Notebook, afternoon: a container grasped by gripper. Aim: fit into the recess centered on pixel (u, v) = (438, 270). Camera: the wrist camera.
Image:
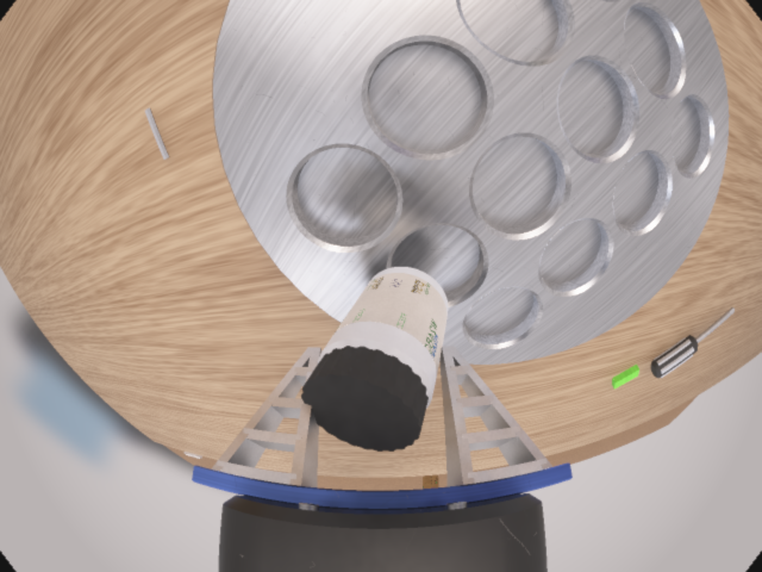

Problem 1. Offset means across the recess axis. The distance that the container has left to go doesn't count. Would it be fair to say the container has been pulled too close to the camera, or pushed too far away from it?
pushed
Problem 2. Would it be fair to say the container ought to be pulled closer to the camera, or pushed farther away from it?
pulled
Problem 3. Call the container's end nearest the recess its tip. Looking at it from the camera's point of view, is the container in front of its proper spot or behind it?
behind
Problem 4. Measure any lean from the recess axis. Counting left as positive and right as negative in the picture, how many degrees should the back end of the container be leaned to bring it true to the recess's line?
-12.6°
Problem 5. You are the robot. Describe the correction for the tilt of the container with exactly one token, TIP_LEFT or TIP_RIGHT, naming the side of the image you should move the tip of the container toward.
TIP_LEFT
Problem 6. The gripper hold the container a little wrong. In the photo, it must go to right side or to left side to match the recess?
Right side
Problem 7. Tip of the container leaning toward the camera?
No
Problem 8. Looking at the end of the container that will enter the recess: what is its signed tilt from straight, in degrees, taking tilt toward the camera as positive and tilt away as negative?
-10.8°
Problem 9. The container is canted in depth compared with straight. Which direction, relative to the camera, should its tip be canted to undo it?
Toward the camera
